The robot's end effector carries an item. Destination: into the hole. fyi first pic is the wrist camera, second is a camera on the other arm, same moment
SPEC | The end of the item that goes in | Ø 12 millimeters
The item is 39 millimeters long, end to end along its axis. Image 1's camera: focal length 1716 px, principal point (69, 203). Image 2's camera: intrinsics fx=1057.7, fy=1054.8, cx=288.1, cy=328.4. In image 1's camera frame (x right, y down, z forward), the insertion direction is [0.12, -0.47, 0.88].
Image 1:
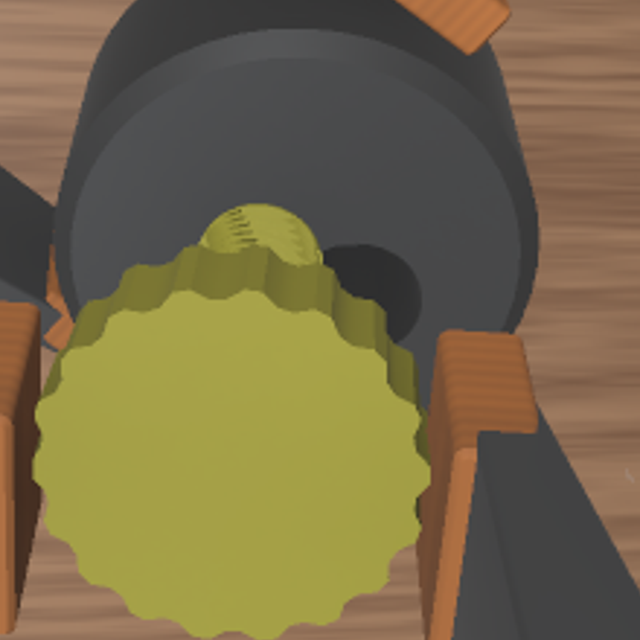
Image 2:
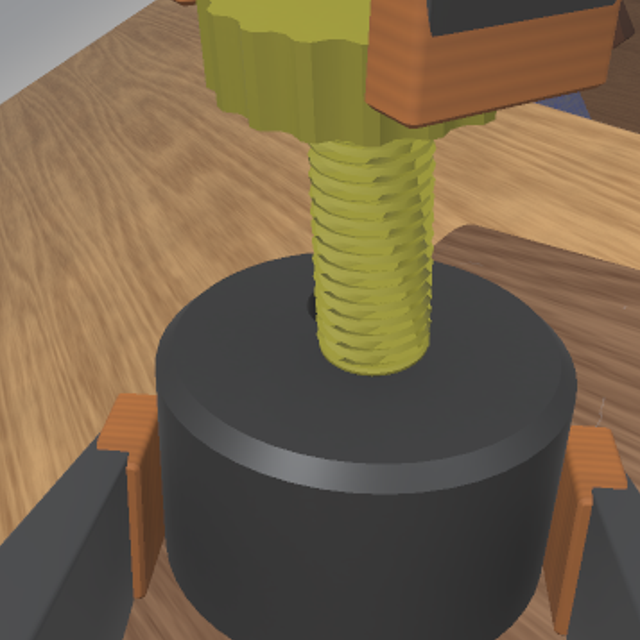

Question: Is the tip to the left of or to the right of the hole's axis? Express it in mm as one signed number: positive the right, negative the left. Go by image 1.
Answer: -8.9
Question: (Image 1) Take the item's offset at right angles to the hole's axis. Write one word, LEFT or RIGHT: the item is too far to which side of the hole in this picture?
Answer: LEFT
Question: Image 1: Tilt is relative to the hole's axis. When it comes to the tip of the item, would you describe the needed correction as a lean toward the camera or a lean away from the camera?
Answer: Toward
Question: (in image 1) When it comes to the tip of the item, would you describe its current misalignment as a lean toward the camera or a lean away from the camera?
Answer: Away
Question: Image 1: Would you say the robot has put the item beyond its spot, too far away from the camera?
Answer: No
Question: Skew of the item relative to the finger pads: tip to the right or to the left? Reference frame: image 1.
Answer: right
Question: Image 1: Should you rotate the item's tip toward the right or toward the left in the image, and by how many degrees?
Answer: Toward the left, 2°
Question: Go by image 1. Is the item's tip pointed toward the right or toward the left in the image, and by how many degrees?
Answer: Toward the right, 2°
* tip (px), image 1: (259, 260)
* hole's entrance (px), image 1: (355, 300)
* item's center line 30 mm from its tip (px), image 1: (235, 410)
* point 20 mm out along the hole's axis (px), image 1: (362, 423)
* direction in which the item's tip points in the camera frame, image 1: [0.16, -0.36, 0.92]
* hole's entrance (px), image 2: (360, 306)
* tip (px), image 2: (373, 342)
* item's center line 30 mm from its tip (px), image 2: (370, 78)
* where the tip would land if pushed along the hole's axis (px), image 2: (372, 357)
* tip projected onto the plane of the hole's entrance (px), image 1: (259, 249)
